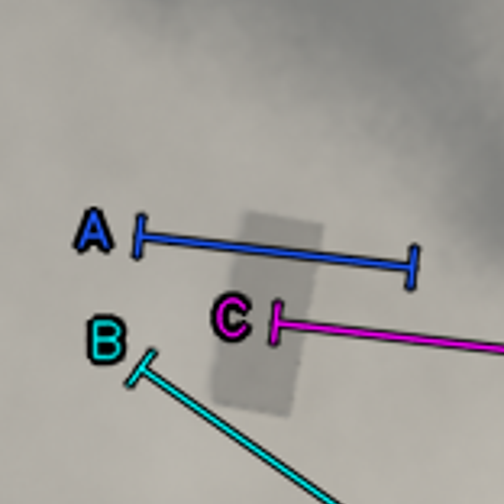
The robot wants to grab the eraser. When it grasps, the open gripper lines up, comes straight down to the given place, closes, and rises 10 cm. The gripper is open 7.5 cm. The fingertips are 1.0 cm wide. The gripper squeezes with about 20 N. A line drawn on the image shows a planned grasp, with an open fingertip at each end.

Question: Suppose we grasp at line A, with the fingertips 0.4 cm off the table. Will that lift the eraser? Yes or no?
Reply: Yes
